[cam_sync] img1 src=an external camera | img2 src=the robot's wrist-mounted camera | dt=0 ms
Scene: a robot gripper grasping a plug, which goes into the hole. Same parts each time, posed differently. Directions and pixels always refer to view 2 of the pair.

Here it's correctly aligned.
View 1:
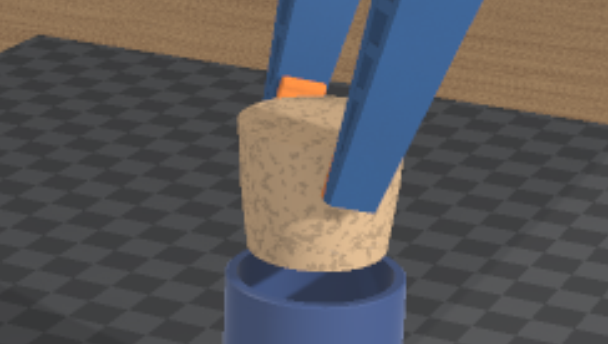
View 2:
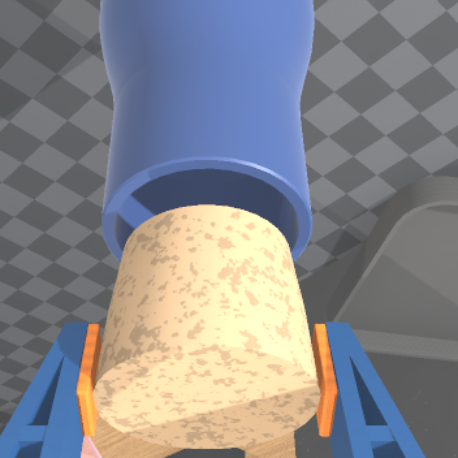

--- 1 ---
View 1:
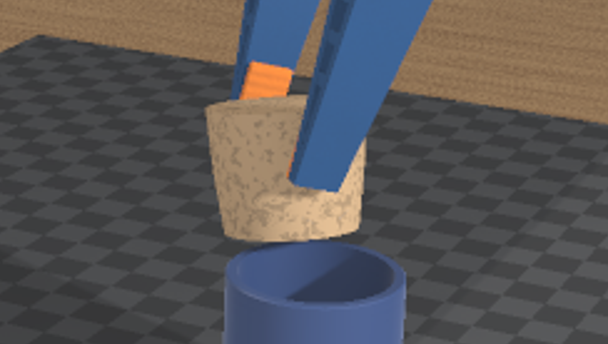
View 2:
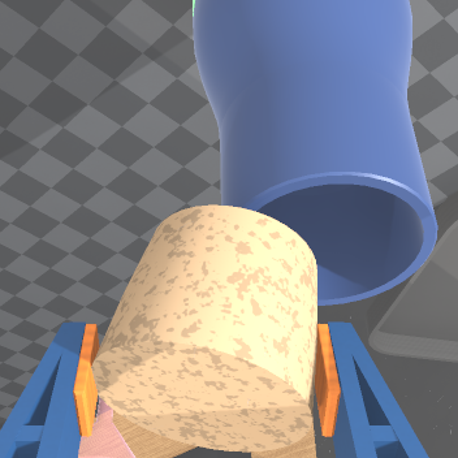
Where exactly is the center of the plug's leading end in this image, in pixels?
(233, 260)
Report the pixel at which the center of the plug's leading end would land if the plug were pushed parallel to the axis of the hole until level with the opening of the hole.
(232, 246)

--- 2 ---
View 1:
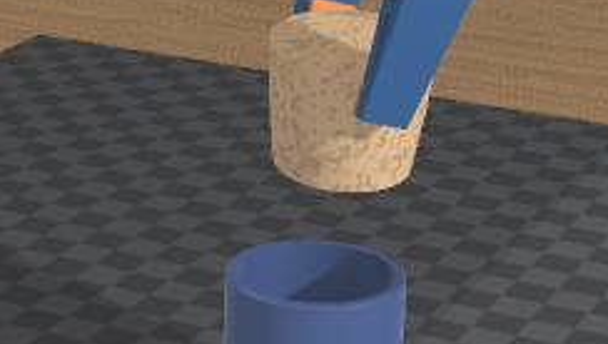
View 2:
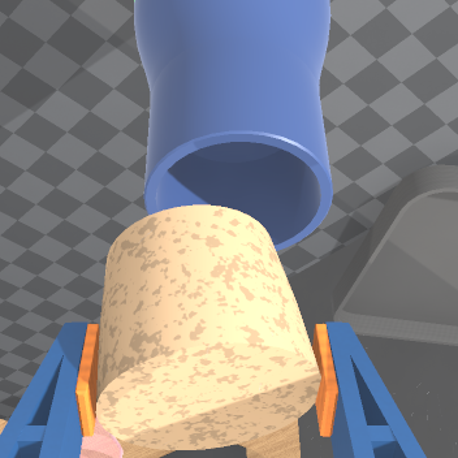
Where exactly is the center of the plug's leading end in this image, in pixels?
(190, 260)
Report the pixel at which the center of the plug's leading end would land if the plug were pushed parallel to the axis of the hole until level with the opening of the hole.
(191, 173)

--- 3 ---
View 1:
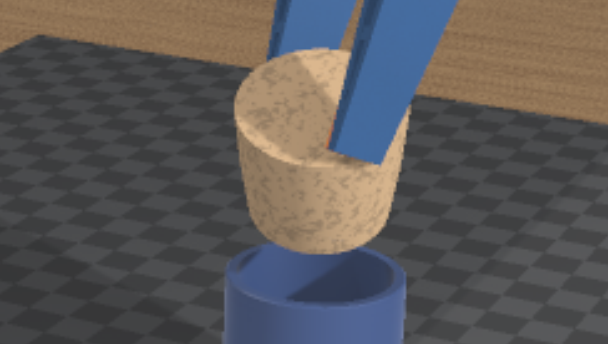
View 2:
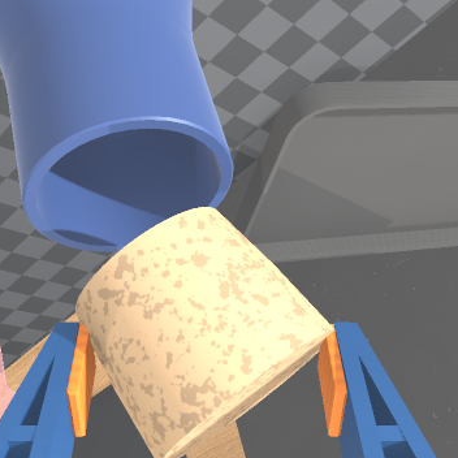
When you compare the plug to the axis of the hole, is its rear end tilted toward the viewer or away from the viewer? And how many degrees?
away, 12 degrees
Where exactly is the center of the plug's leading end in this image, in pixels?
(149, 265)
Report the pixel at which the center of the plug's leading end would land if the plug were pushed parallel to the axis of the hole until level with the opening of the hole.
(132, 192)
